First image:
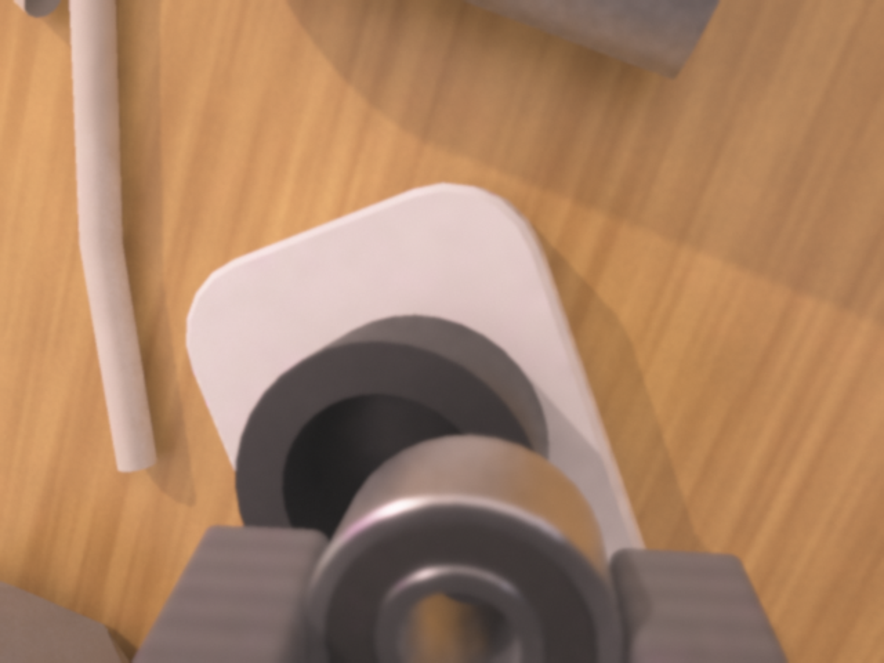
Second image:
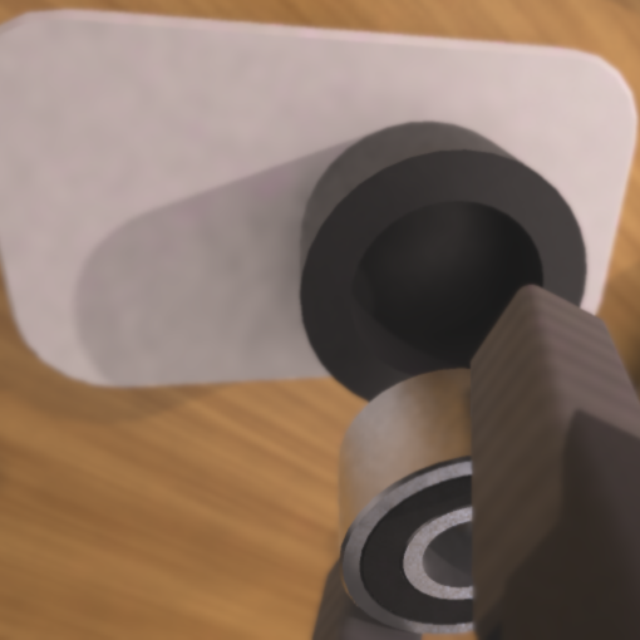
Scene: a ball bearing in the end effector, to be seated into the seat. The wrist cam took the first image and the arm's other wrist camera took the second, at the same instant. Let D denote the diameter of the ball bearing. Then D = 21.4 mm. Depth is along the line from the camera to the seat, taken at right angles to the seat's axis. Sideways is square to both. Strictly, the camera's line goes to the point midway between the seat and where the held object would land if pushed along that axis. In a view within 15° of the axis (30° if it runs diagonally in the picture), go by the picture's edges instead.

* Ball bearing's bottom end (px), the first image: (471, 560)
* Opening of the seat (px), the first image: (383, 497)
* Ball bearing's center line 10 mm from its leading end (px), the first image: (459, 640)
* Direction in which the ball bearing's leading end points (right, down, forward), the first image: [0.12, -0.21, 0.97]
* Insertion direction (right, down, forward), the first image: [0.18, -0.18, 0.97]
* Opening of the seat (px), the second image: (450, 295)
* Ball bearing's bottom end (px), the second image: (447, 457)
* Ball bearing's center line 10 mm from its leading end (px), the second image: (469, 547)
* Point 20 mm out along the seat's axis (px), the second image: (507, 407)
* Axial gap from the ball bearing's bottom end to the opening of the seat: 13.5 mm
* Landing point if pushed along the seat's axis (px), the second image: (421, 377)
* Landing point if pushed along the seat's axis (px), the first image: (489, 491)
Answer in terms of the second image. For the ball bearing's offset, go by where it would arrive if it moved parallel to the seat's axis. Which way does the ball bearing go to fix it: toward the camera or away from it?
Toward the camera, 9.0 mm.
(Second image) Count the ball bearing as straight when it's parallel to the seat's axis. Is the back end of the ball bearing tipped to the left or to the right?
left
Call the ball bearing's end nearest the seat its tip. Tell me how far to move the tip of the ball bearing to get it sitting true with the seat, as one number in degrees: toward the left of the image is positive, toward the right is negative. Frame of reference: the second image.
3°
